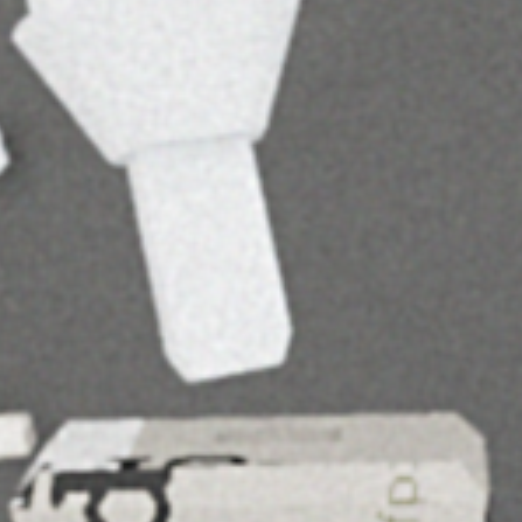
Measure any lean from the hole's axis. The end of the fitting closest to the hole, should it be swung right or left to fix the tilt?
It should be swung left.
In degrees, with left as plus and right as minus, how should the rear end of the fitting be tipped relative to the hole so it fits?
-9°
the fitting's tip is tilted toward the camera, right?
yes
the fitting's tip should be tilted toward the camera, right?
no
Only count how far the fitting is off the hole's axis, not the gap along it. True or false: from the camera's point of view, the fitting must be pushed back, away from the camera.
True
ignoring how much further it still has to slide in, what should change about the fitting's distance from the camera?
make it farther
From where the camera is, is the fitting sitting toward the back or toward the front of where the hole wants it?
front
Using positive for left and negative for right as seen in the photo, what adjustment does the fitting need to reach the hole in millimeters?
-3.0 mm
